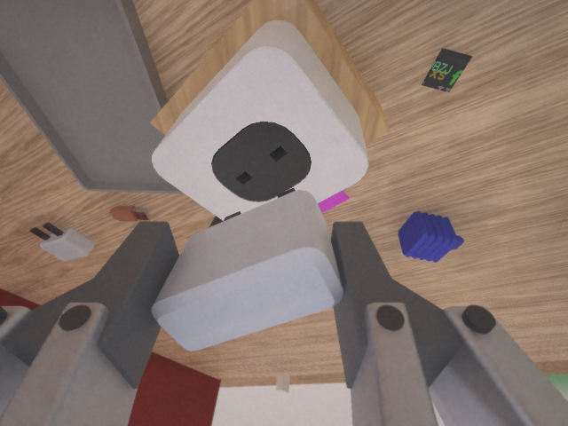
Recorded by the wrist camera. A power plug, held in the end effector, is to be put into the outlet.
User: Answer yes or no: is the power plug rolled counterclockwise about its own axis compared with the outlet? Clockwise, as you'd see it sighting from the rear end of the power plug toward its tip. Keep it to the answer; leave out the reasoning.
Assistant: No
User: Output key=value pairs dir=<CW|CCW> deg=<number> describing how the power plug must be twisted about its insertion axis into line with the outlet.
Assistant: dir=CCW deg=15
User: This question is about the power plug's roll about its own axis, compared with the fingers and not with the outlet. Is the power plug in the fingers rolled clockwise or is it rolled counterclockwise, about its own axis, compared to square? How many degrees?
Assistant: 26 deg counterclockwise
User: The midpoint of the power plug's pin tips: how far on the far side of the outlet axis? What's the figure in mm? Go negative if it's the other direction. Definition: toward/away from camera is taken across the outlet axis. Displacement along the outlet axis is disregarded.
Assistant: -5.6
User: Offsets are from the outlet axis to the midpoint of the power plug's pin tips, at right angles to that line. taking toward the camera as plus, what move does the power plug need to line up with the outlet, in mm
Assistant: -5.6 mm
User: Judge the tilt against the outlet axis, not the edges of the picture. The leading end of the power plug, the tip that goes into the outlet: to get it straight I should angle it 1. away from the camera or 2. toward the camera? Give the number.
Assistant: 2
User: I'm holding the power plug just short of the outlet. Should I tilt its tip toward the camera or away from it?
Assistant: Toward the camera.
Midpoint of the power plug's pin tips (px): (261, 206)
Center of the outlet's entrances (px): (260, 167)
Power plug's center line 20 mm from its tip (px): (255, 237)
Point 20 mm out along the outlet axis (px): (253, 197)
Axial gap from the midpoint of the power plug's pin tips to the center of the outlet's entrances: 29.7 mm
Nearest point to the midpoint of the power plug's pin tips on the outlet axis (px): (249, 214)
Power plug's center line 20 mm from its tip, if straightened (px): (252, 251)
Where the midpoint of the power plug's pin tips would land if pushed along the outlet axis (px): (270, 159)
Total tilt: 18 deg
